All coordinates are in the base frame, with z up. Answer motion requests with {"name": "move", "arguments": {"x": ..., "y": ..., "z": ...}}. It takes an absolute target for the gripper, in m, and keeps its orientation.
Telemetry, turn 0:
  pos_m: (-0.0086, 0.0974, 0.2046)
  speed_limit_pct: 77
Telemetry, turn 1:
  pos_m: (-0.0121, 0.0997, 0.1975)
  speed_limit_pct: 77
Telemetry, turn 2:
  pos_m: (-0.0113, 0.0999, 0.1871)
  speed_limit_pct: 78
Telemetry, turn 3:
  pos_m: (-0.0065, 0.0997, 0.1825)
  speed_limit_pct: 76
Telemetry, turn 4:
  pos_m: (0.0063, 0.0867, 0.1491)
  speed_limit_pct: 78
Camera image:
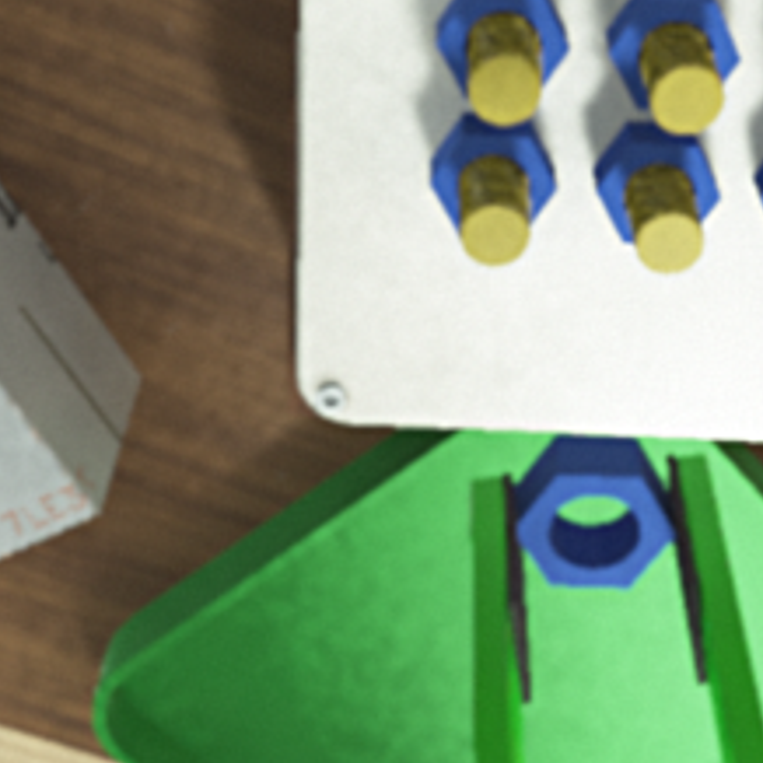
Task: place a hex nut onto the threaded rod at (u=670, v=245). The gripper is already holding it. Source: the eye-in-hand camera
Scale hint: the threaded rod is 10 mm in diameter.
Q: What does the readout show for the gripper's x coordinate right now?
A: 0.0063 m
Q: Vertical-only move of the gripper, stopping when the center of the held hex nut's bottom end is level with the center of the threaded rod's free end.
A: {"name": "move", "arguments": {"x": 0.0063, "y": 0.0867, "z": 0.1099}}
